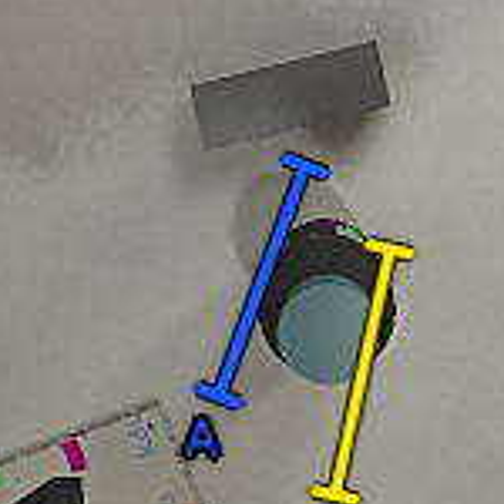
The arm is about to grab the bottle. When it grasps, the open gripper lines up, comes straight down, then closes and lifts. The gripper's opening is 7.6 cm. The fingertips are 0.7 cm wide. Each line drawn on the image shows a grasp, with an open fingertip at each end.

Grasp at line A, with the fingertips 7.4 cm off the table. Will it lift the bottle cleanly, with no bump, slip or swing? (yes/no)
no
